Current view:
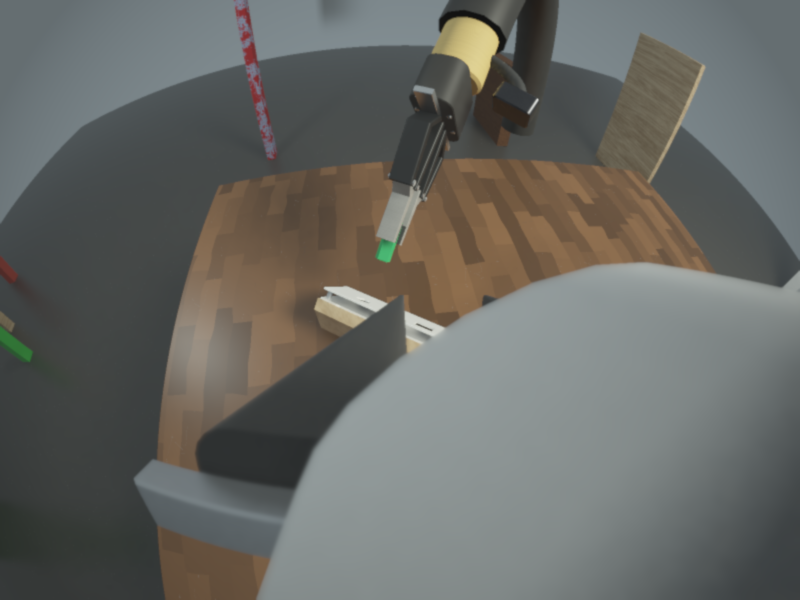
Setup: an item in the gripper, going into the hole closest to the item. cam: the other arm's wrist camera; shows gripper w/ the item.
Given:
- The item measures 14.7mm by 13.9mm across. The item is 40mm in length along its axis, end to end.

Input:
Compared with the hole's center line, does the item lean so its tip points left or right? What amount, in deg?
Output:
2° right

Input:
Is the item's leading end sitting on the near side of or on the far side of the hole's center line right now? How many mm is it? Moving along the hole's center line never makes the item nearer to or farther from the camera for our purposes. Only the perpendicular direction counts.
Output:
Unclear from this view: probably between 27.0 mm to the near side and 4.0 mm to the near side. I'd look again from closer, or from another side.

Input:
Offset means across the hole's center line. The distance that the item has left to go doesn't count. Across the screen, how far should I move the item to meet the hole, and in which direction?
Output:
3.4 mm to the left

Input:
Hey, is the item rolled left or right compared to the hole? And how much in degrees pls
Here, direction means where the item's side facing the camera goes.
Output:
Can't tell exactly from this view: somewhere between 22° left and 9° right. A closer look or another angle would help.
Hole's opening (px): [363, 300]
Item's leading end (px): [382, 260]
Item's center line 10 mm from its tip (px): [385, 250]
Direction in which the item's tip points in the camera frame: [-0.32, 0.92, 0.21]
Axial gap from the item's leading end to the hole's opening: 44.0 mm
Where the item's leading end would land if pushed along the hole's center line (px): [366, 303]
